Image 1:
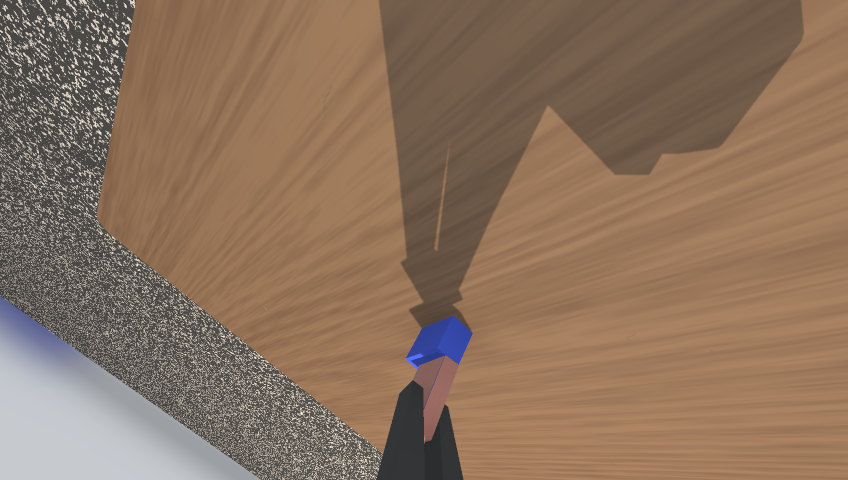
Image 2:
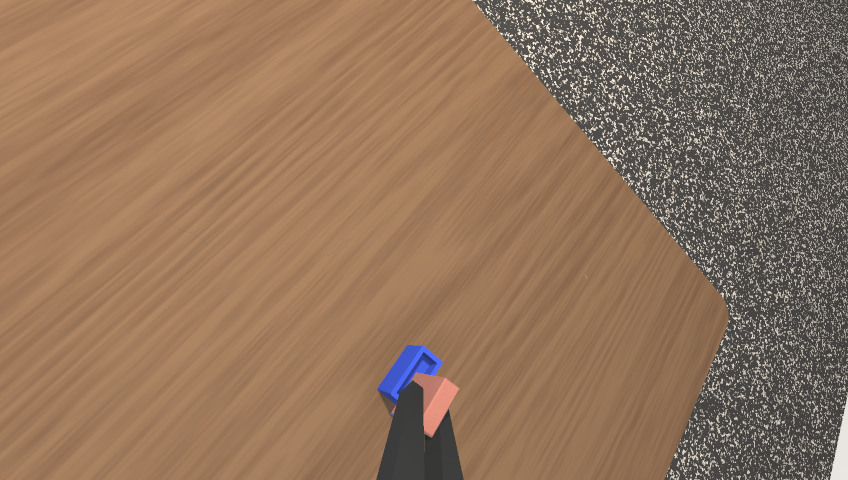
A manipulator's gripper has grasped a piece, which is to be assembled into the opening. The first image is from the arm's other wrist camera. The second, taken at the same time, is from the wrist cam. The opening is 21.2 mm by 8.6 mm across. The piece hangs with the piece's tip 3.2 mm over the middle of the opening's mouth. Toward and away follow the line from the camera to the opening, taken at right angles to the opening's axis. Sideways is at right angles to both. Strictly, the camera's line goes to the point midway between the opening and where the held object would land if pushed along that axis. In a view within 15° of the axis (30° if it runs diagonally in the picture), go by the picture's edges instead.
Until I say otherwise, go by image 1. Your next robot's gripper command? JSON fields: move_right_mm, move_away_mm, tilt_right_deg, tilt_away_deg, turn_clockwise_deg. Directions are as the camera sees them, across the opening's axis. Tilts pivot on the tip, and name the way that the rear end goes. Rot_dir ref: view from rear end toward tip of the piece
{"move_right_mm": -3.4, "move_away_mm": 8.4, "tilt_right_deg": -4, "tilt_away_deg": -1, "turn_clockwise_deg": 2}

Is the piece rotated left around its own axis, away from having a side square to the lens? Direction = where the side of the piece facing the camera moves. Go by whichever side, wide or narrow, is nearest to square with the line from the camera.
No
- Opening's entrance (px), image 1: (430, 362)
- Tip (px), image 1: (438, 364)
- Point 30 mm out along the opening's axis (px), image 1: (399, 424)
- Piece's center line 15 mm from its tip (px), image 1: (425, 396)
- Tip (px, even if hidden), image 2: (409, 397)
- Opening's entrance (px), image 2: (417, 377)
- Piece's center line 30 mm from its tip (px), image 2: (436, 406)
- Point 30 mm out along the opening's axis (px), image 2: (449, 385)
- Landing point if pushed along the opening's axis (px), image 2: (406, 396)
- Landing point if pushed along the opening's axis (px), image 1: (441, 357)
